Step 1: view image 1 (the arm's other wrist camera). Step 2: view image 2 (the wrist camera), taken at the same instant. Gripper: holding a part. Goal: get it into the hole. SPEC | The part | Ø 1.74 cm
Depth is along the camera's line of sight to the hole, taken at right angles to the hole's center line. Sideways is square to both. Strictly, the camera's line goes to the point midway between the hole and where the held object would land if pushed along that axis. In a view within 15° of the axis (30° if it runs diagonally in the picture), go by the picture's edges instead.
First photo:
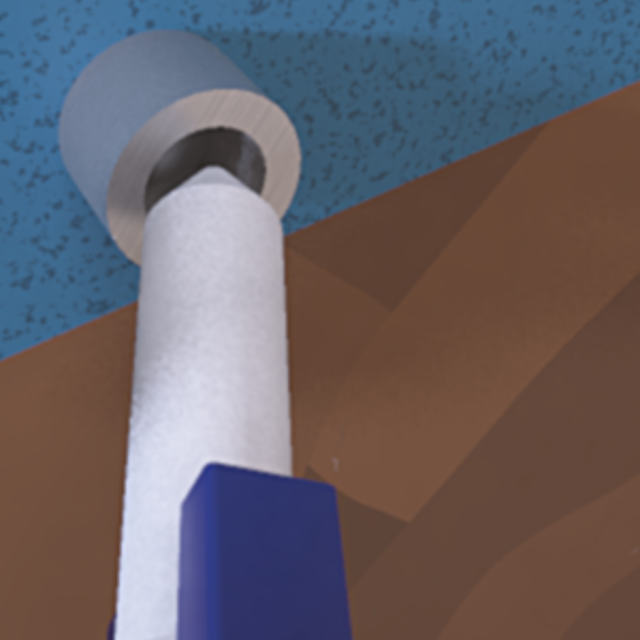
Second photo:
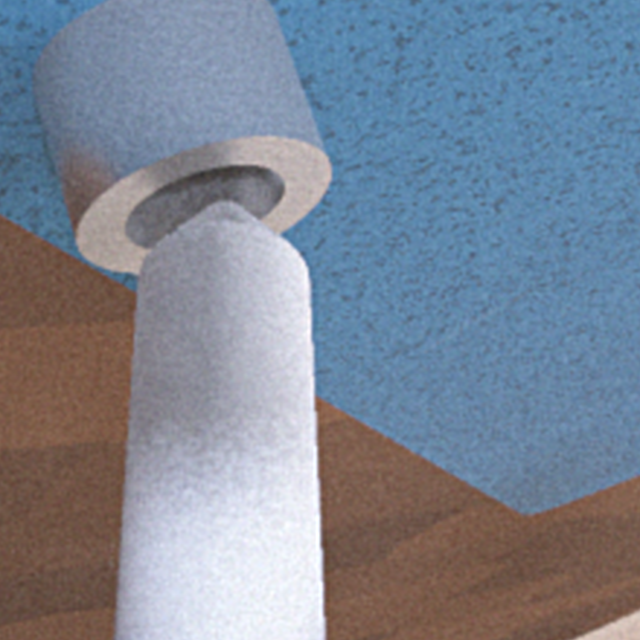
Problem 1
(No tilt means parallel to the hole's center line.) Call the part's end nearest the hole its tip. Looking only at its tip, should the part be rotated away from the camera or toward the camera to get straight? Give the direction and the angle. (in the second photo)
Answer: Toward the camera, 24°
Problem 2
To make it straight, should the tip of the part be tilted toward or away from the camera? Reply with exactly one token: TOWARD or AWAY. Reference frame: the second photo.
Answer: TOWARD
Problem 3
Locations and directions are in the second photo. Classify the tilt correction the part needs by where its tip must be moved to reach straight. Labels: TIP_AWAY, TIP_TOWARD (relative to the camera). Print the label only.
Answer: TIP_TOWARD
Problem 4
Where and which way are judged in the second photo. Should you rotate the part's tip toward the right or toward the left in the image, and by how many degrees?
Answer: Toward the left, 13°
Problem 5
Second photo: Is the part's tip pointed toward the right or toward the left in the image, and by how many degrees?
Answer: Toward the right, 13°
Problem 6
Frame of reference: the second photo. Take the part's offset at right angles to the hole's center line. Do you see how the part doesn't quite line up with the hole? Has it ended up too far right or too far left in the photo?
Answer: It's ended up too far right.
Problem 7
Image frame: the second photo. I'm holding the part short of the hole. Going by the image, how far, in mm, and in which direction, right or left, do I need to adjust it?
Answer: 1.8 mm, left
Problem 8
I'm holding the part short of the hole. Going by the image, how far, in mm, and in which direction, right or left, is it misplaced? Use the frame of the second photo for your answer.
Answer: 1.8 mm, right
